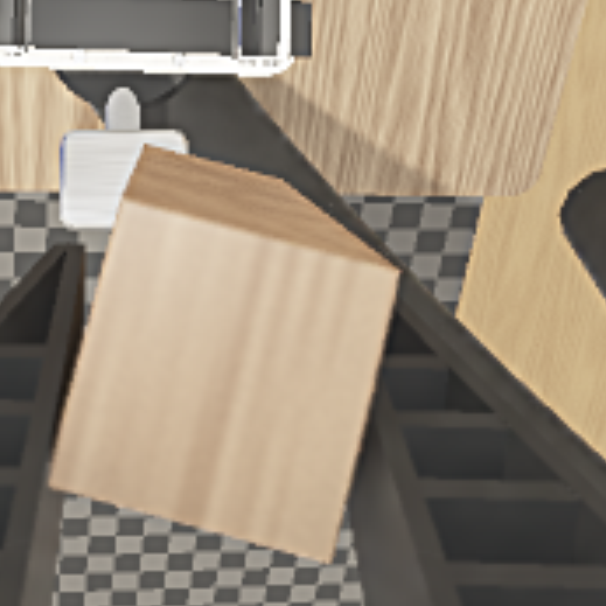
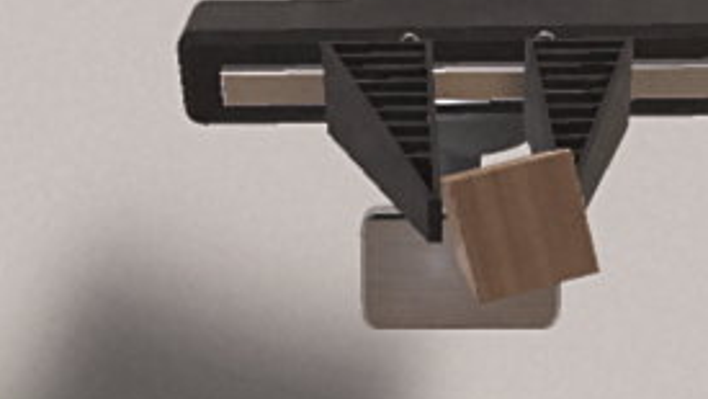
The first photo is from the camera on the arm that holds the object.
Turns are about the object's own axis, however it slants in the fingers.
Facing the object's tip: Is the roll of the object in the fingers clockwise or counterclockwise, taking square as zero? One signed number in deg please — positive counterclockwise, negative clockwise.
13
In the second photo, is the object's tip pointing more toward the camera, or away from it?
Toward
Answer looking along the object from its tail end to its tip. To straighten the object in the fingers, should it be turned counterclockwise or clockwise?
Counterclockwise
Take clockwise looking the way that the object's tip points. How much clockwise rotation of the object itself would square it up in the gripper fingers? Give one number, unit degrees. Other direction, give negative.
-13
